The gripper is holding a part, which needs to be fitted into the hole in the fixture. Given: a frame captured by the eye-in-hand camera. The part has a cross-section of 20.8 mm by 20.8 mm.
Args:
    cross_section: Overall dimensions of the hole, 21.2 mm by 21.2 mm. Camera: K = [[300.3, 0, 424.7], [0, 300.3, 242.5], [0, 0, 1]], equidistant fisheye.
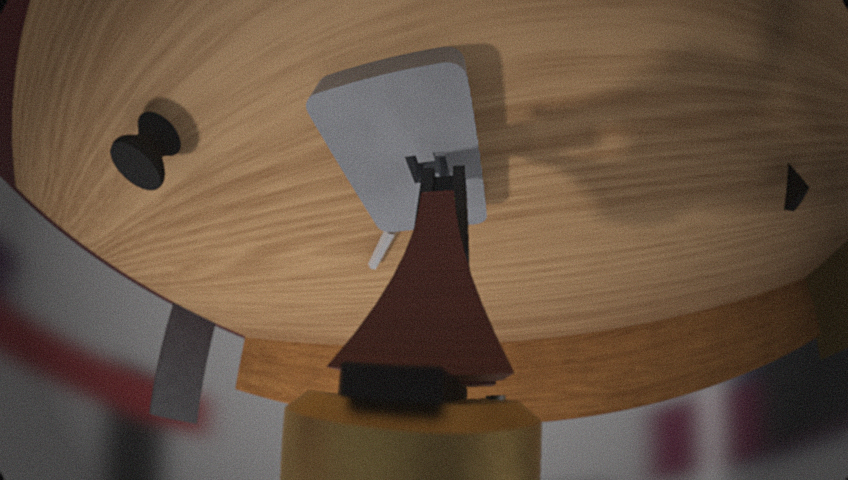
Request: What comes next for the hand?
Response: Tilt the part's rear end 11° further from the camera, pivoting on its tip. Twist it 4° anticlockwise, as seen from its rear end. Shift the part 9.3 mm to the left and 1.8 mm further from the camera. Then guide it straight in.
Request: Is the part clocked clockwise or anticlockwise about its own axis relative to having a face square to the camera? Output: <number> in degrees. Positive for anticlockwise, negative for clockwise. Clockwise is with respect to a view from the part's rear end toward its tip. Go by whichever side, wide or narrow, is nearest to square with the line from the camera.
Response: 8
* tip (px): (445, 183)
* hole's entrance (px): (428, 168)
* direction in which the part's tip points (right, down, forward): [0.07, -0.74, 0.67]
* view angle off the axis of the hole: 44°
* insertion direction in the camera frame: [0.05, -0.85, 0.52]
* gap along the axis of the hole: 12.7 mm
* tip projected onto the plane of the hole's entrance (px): (445, 166)
